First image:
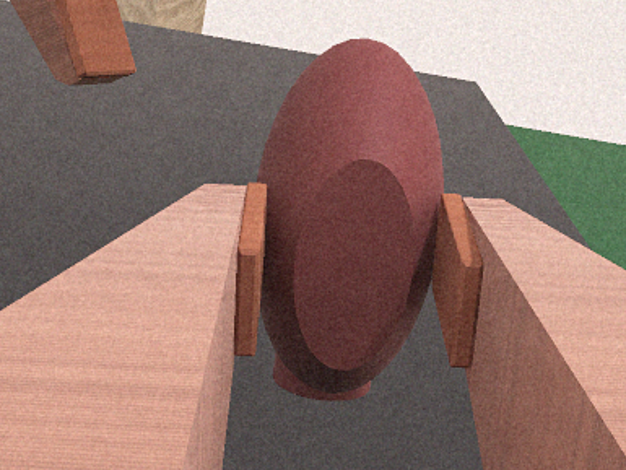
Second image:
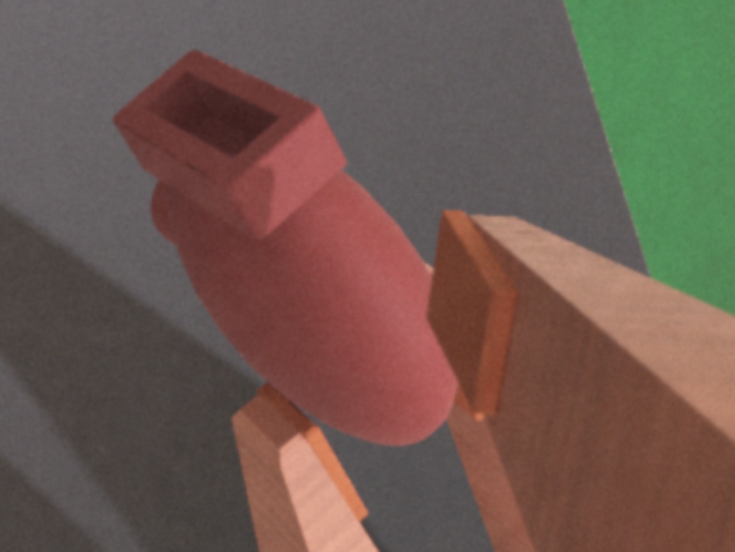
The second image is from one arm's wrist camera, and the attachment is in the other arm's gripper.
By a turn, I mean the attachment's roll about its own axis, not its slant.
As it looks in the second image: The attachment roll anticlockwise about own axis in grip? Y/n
yes
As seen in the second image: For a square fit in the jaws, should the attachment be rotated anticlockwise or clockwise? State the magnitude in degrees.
3° clockwise
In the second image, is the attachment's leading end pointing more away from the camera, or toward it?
toward
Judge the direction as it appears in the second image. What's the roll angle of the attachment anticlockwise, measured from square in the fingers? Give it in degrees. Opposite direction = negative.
3
